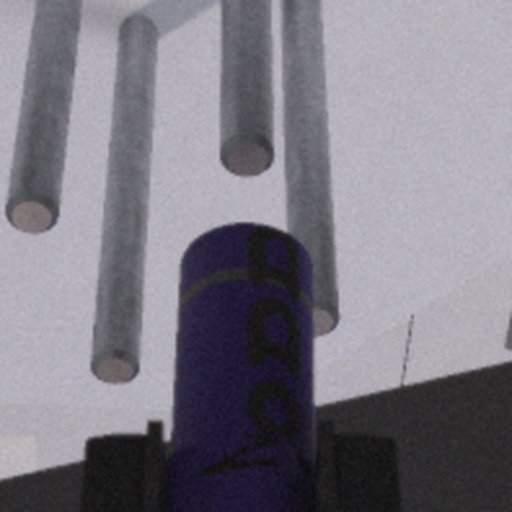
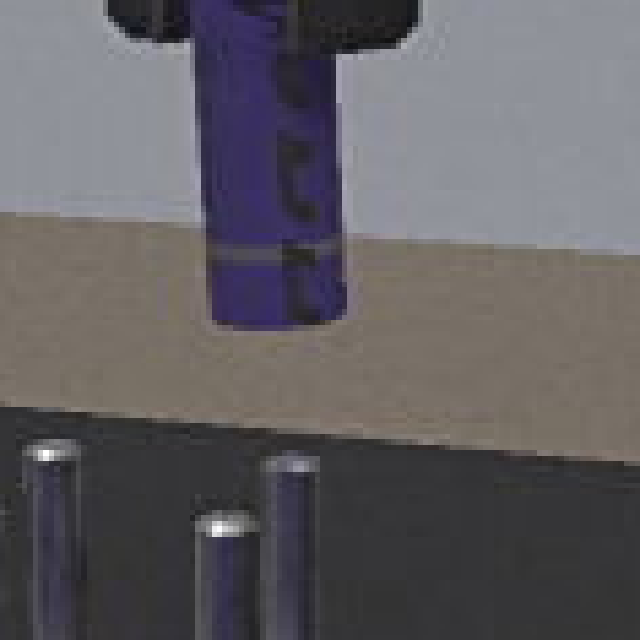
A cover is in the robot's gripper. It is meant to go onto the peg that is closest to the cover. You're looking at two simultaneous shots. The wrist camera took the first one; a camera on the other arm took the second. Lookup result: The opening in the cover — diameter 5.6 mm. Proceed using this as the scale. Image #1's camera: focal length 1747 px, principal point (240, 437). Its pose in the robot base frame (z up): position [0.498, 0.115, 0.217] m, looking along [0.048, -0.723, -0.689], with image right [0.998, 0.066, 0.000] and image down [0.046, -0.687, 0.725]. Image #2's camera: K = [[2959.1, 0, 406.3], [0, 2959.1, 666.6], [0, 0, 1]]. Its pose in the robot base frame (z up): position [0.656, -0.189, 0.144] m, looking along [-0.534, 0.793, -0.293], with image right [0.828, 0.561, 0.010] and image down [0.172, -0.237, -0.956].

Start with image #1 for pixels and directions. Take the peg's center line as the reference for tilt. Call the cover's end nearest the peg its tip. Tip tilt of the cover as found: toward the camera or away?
As found, the tip is tilted 4° toward the camera.

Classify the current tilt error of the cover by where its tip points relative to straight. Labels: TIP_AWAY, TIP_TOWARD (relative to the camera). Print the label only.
TIP_TOWARD

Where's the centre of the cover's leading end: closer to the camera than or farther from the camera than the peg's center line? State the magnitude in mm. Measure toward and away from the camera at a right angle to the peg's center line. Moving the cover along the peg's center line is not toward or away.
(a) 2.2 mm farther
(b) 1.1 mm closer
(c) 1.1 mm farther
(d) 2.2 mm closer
a

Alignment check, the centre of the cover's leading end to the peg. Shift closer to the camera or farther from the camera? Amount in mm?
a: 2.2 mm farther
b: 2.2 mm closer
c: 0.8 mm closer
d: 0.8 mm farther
b
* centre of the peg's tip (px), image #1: (247, 159)
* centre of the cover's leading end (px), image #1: (246, 268)
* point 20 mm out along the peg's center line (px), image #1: (247, 303)
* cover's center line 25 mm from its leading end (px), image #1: (242, 489)
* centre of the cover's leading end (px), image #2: (278, 315)
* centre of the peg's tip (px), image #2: (292, 458)
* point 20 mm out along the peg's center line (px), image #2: (292, 230)
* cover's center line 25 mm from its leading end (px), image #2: (262, 19)
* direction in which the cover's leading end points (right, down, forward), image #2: [0.04, 0.94, 0.34]
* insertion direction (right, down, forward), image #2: [-0.01, 0.96, 0.29]
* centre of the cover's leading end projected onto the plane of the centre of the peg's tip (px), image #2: (278, 463)
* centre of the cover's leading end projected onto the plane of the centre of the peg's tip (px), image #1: (246, 178)
